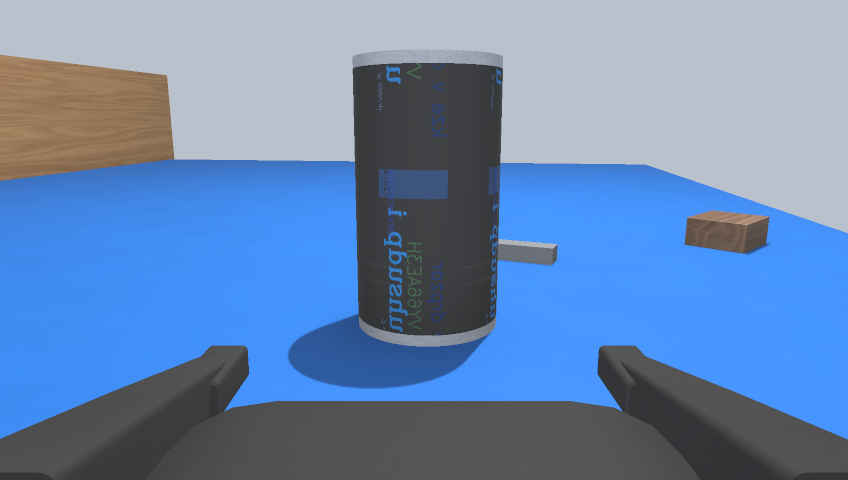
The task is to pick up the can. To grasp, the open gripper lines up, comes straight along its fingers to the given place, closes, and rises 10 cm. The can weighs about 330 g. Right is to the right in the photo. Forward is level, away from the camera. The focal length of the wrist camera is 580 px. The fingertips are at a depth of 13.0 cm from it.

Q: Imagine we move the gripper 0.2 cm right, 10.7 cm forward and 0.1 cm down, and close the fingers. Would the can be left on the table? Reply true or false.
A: true

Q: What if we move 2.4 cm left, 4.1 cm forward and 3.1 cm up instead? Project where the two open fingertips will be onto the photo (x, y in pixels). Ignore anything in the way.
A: [200, 196] and [476, 196]

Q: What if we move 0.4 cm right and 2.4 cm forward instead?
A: [291, 323] and [585, 323]
